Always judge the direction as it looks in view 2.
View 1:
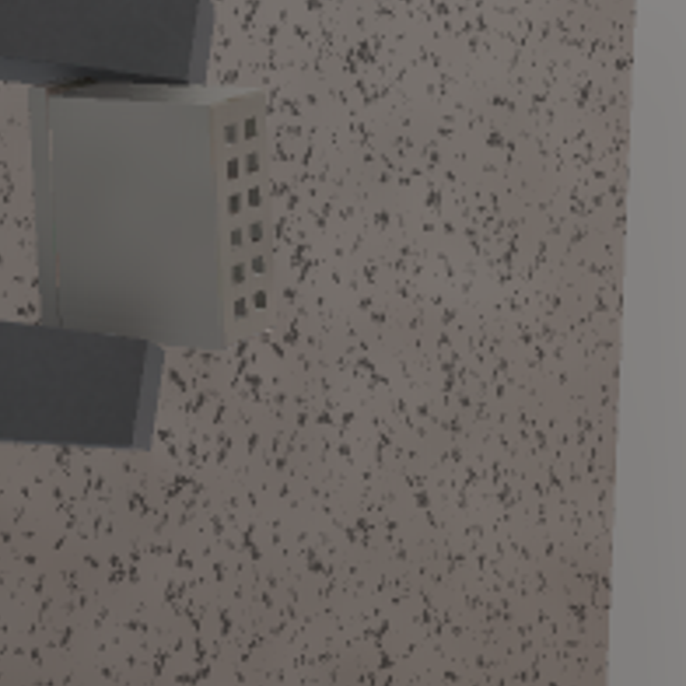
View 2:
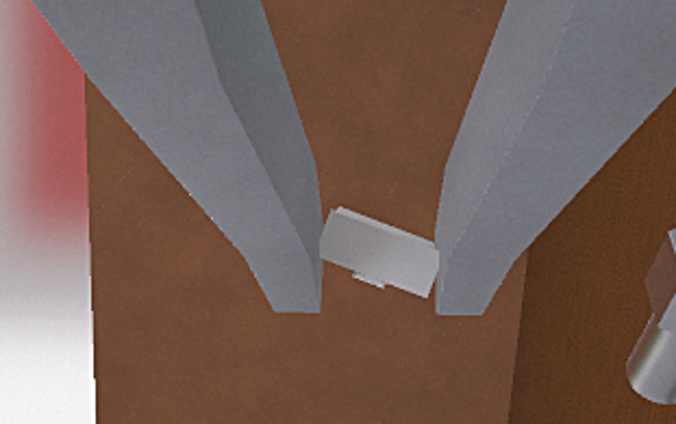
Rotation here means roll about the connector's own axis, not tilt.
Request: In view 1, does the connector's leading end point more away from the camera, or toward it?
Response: toward

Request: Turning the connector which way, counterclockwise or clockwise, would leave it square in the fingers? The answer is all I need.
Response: counterclockwise
